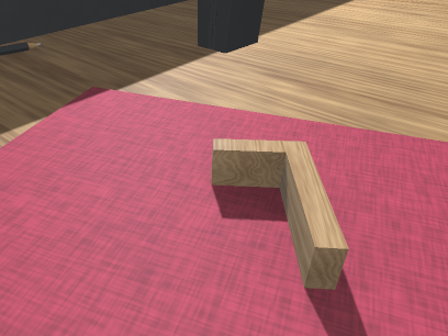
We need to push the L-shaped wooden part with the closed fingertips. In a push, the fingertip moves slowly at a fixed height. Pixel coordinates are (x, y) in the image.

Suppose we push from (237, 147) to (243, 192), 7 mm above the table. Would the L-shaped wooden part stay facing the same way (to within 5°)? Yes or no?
No
